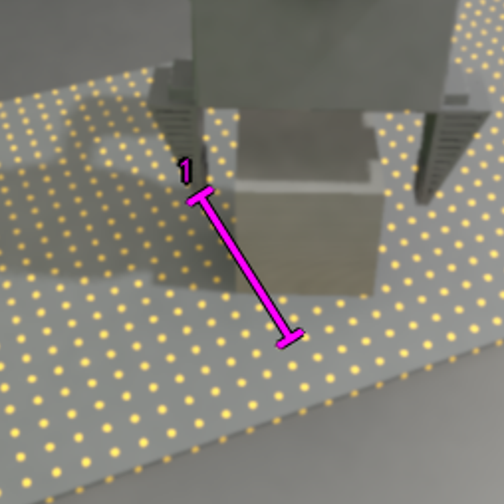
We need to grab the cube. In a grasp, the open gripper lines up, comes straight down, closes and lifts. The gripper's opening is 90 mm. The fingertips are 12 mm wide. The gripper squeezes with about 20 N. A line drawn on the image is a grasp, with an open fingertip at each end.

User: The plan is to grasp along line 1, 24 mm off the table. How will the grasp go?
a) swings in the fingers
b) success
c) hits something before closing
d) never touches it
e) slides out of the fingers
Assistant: e
